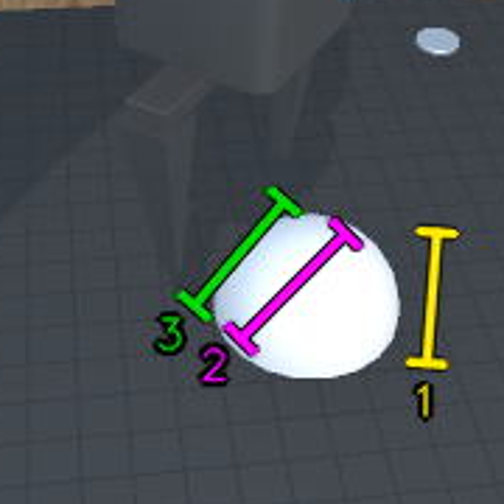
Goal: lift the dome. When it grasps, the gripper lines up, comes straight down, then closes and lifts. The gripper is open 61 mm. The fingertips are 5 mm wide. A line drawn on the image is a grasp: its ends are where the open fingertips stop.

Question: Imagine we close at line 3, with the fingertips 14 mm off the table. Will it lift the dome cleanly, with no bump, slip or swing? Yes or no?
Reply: No
